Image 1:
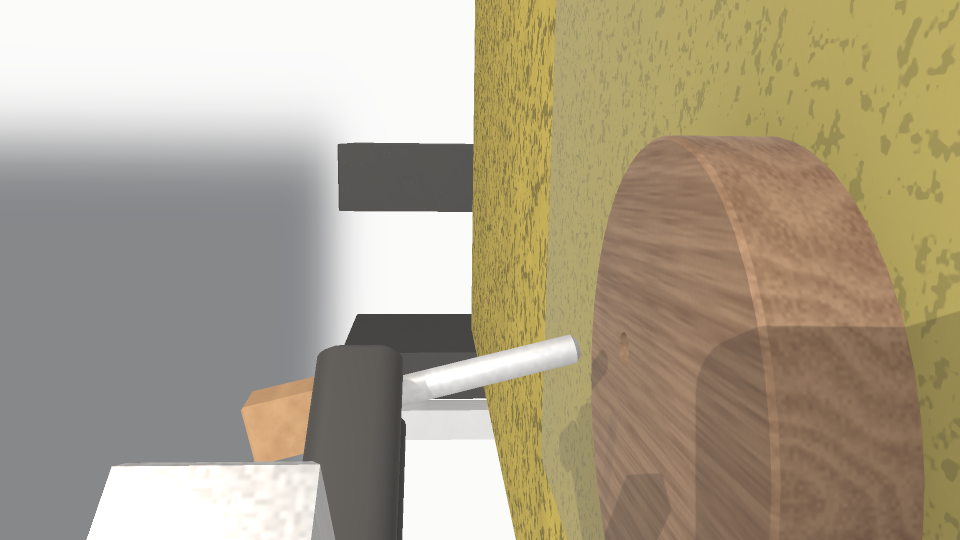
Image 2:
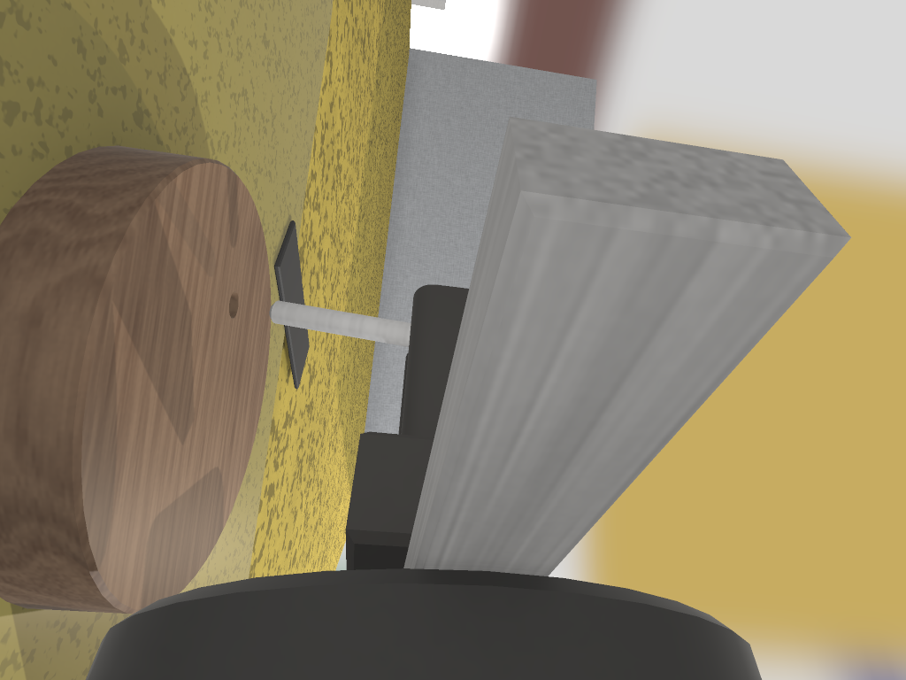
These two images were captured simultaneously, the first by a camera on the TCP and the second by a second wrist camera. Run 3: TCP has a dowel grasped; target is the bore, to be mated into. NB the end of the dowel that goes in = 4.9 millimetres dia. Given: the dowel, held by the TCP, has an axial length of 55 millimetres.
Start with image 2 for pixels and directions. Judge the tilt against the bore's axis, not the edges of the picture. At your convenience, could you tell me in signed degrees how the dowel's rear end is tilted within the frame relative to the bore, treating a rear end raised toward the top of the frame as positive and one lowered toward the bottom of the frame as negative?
-3°
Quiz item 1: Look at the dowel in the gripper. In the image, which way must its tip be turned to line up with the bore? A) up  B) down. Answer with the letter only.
B
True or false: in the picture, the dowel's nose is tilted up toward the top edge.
True
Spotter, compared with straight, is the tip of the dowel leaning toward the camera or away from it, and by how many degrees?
Away from the camera, 13°
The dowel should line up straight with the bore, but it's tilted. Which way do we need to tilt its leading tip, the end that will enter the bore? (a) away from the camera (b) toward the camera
b
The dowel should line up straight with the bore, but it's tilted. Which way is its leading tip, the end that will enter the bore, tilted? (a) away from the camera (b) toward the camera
a
